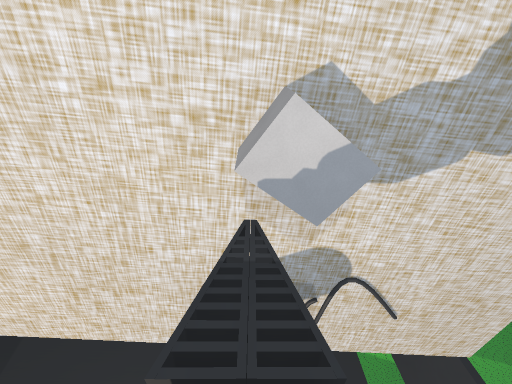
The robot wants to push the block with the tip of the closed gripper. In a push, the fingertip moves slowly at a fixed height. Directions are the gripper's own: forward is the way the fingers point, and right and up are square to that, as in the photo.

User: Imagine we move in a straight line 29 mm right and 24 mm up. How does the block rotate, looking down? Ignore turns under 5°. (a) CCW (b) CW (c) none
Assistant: a

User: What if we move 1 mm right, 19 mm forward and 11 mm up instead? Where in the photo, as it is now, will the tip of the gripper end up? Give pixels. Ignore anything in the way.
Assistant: [253, 193]

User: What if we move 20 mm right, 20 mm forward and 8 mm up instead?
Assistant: [282, 197]

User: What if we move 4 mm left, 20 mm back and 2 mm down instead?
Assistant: [241, 254]

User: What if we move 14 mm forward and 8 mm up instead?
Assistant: [250, 202]
